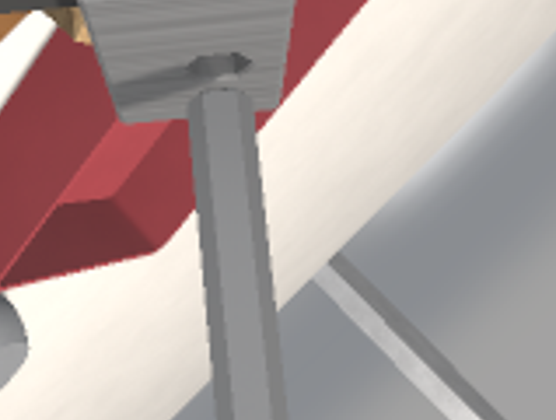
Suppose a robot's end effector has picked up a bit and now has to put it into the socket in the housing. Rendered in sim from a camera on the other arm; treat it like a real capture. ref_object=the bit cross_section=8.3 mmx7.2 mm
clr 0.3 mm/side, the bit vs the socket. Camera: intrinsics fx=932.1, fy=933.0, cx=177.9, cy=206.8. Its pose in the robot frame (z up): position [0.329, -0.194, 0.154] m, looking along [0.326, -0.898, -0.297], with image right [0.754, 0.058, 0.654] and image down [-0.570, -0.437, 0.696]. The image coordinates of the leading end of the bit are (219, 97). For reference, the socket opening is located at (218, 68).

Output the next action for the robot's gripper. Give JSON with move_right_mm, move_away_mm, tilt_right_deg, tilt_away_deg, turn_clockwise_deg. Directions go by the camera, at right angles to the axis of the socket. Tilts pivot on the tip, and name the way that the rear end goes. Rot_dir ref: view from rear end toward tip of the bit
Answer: {"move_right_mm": 0.3, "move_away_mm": 0.0, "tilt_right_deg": 0, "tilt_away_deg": 0, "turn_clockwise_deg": 0}

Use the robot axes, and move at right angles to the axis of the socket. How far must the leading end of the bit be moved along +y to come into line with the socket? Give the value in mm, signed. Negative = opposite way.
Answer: 0.0

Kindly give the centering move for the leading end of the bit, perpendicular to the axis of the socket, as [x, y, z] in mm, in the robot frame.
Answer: [0.2, 0.0, 0.2]

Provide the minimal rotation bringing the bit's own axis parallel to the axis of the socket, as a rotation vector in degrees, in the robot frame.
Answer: [0, 0, 0]

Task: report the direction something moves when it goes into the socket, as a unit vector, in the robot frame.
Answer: [0.56, 0.20, -0.80]

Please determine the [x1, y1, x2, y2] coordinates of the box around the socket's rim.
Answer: [184, 54, 251, 80]

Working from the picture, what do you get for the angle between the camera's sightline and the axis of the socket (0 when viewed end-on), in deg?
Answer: 68 deg

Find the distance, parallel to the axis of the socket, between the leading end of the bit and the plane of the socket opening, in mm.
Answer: 3.9 mm

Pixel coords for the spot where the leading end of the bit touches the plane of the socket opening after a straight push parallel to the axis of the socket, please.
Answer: (216, 68)
